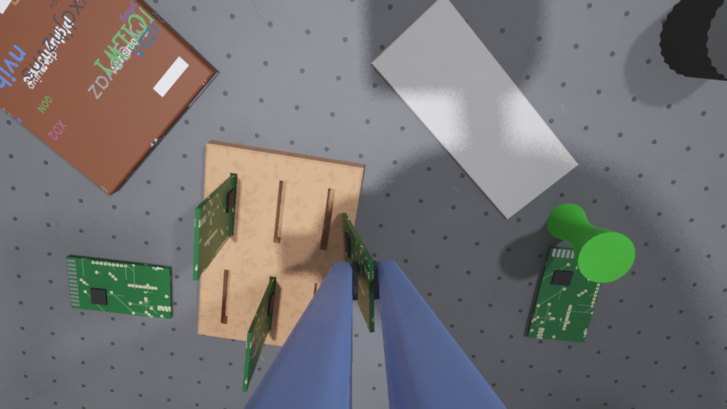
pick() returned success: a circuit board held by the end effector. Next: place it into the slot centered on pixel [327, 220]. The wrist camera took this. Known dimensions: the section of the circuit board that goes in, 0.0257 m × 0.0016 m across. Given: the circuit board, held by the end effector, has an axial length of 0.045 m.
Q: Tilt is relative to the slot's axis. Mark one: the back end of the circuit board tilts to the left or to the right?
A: right
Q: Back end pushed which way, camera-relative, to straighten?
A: Away from the camera.
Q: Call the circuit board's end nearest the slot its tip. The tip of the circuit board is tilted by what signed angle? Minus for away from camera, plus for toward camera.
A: -4°
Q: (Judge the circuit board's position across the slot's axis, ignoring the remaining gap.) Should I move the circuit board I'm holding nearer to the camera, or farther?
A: I should move it nearer.
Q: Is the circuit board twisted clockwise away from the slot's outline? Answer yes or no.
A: No
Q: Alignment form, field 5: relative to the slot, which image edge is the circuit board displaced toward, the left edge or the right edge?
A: Right edge
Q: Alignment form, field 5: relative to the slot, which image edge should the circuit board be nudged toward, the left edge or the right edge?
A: Left edge
